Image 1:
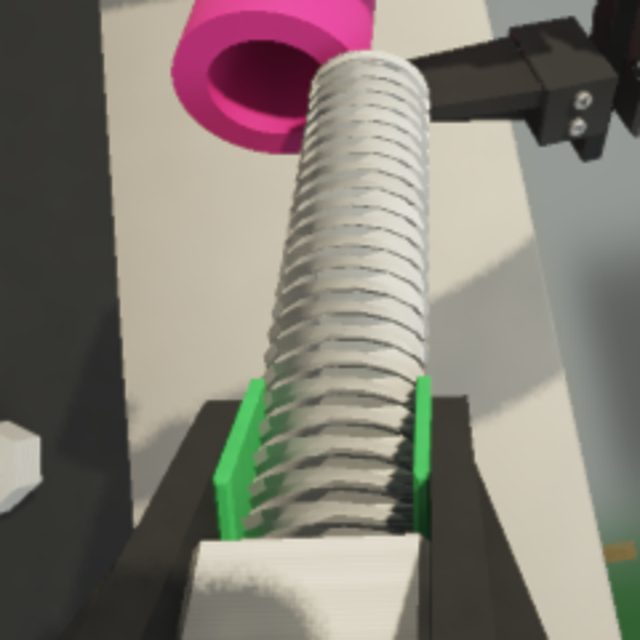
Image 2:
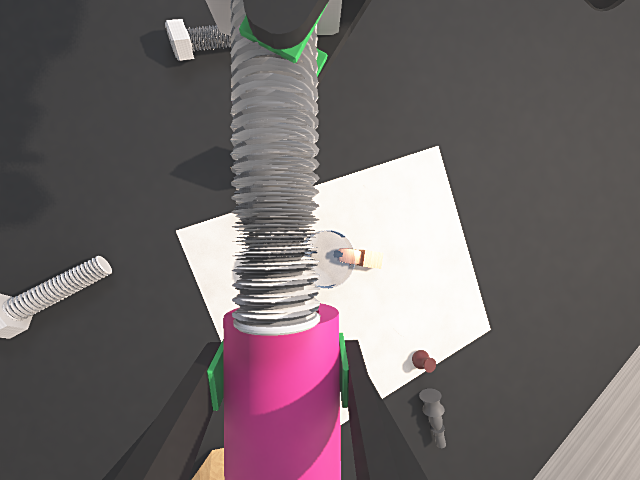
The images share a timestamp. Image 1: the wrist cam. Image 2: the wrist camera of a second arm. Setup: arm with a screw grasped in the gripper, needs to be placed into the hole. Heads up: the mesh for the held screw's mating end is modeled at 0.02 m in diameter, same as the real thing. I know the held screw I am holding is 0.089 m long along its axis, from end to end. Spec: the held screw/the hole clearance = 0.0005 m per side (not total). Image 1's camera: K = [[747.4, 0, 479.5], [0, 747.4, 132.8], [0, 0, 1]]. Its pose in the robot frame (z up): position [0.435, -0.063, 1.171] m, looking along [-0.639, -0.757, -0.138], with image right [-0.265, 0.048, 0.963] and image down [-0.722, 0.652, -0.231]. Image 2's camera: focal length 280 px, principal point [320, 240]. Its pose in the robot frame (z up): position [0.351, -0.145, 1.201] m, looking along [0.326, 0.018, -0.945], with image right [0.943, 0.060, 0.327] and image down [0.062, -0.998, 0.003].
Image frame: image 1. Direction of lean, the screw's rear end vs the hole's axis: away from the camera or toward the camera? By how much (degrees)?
0 deg
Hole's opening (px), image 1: [271, 89]
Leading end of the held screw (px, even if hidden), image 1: [370, 93]
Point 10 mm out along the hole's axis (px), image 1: [261, 130]
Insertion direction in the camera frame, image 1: [-0.05, -0.70, 0.71]
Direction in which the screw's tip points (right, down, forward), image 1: [-0.05, -0.70, 0.71]
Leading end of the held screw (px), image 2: [277, 322]
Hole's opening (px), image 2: [282, 312]
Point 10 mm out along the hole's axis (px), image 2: [282, 277]
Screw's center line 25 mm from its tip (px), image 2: [276, 212]
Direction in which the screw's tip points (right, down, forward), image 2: [0.01, 1.00, -0.01]
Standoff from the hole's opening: 1.7 mm
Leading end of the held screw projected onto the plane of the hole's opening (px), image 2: [277, 330]
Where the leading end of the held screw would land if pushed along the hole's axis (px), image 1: [371, 86]
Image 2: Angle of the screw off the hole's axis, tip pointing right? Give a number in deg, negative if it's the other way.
0
